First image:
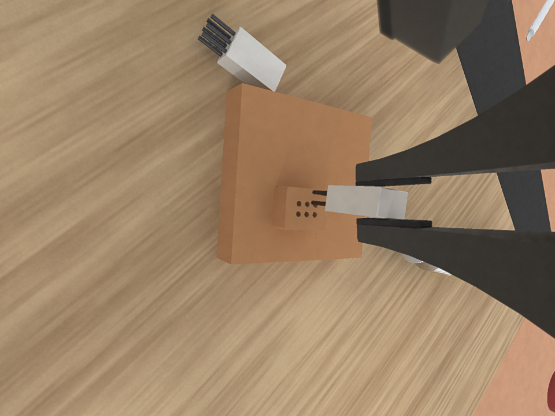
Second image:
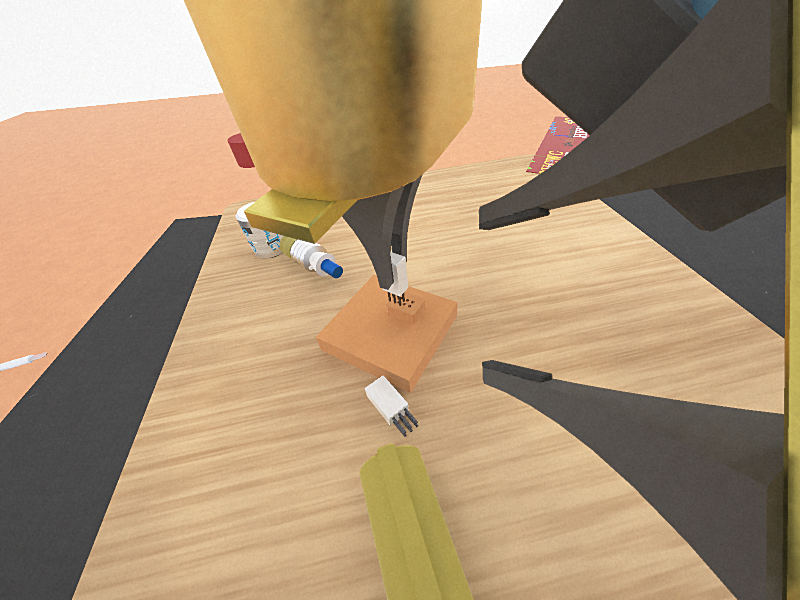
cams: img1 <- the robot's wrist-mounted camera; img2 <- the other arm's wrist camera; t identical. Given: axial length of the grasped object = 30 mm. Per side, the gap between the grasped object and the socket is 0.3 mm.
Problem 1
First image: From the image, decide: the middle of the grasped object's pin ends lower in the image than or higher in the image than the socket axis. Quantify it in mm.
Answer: 4.0 mm higher

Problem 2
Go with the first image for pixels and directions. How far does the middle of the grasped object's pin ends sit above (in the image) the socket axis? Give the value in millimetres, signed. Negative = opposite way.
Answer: 4.0

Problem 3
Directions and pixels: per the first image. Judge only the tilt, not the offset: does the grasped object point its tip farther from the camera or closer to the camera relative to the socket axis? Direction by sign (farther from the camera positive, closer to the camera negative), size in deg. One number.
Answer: 0

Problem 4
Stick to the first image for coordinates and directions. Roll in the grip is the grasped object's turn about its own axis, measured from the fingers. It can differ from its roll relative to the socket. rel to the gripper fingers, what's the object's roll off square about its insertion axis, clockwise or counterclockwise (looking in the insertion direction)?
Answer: clockwise

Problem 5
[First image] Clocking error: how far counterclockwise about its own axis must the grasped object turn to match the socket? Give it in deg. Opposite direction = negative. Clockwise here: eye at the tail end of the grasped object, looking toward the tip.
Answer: 3

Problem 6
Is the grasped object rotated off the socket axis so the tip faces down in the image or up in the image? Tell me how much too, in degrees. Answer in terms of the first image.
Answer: 1° up

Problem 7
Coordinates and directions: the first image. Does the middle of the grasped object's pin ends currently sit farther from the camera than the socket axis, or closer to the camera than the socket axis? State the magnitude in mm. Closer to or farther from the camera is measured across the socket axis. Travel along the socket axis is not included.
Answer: 3.1 mm farther
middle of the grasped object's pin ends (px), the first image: [321, 198]
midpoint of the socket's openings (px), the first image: [307, 209]
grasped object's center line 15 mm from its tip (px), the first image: [353, 201]
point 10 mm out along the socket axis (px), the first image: [326, 211]
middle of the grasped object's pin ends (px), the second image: [396, 300]
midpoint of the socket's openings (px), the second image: [405, 302]
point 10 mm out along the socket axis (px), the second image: [404, 289]
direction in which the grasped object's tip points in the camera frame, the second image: [0.07, 0.71, 0.70]
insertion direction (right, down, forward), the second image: [0.07, 0.70, 0.71]
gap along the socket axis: 3.2 mm
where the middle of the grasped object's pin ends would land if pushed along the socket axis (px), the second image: [397, 304]
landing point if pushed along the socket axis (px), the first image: [315, 198]
